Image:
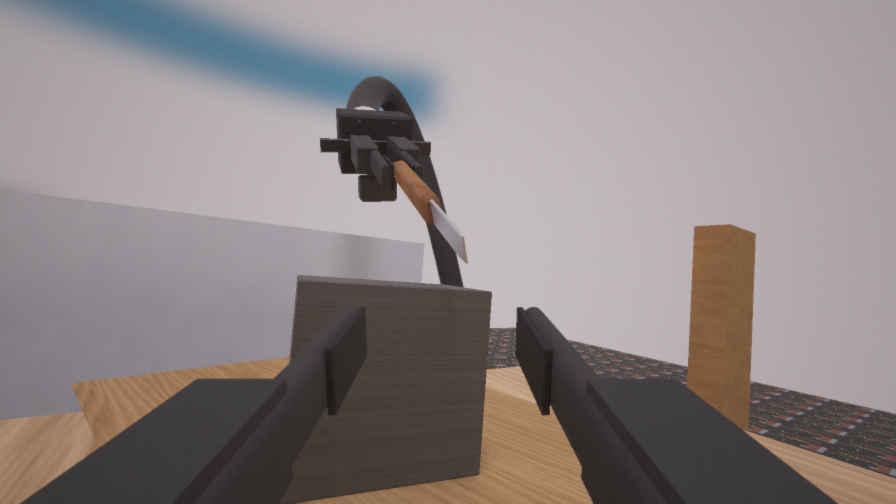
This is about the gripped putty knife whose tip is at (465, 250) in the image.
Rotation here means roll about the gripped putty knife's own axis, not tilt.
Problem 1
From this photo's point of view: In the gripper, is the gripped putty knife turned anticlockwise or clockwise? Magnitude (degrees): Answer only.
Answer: Anticlockwise, 15°

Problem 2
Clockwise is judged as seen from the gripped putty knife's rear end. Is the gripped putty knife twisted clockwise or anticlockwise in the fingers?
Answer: Clockwise
